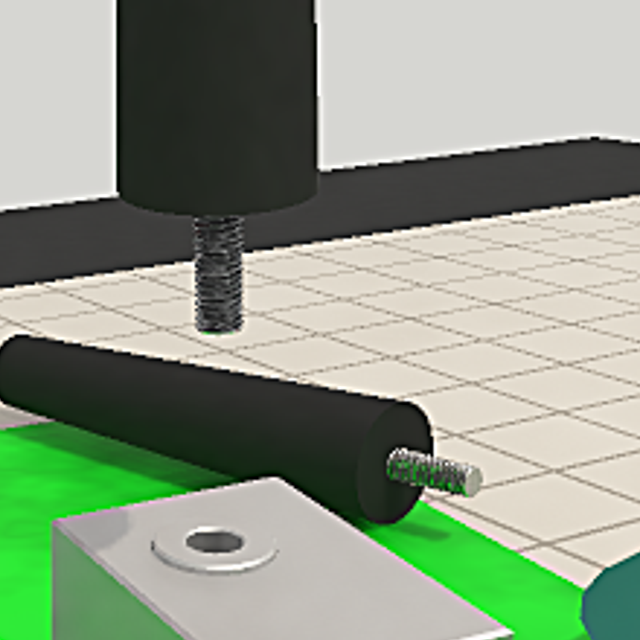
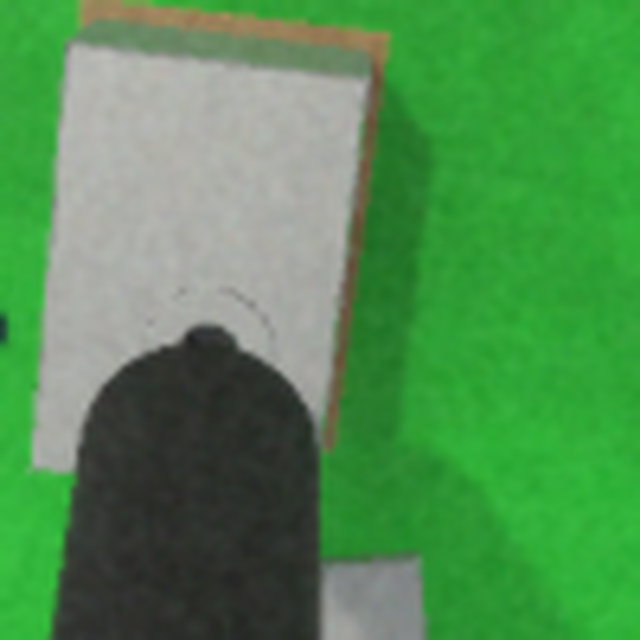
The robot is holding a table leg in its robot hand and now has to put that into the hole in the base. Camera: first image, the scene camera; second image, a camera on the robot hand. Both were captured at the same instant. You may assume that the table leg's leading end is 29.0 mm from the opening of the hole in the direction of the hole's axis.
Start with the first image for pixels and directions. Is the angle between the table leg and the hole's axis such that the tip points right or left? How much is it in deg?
2° right
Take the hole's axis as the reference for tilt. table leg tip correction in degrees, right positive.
-2
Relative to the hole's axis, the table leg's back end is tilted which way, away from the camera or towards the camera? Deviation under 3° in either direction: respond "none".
none
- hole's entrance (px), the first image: (214,540)
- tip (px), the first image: (219,327)
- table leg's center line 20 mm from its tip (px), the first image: (217,166)
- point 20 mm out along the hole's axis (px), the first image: (219,393)
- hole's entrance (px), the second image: (209,354)
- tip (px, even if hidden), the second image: (201,411)
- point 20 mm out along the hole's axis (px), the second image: (197,398)
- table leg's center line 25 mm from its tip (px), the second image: (196,483)
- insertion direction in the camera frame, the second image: [0.05, -0.32, 0.95]
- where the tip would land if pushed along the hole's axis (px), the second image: (218,346)
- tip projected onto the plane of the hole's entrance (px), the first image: (211,544)
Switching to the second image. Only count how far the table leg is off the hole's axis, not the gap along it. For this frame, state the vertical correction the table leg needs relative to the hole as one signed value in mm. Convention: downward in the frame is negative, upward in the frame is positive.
-1.0 mm
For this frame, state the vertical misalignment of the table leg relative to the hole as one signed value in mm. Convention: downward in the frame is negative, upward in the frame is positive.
+1.0 mm
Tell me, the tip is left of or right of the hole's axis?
right
